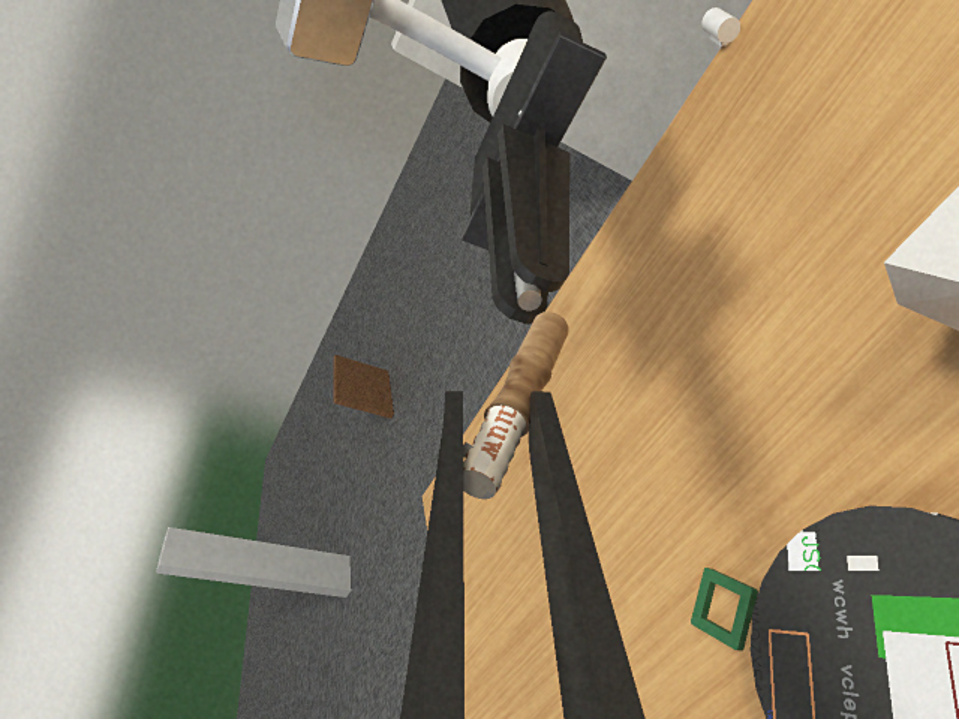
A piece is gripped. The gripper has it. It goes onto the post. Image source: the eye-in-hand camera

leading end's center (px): (551, 326)
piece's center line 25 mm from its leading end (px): (530, 371)
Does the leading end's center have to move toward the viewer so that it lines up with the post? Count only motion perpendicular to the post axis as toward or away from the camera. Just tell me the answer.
yes
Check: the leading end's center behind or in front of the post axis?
behind
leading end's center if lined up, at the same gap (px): (531, 312)
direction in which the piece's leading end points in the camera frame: [0.35, -0.60, 0.72]
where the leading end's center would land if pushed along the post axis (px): (548, 314)
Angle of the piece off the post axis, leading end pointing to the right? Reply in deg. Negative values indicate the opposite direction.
22
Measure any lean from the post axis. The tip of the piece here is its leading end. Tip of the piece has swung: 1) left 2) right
2
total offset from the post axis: 0.9 cm
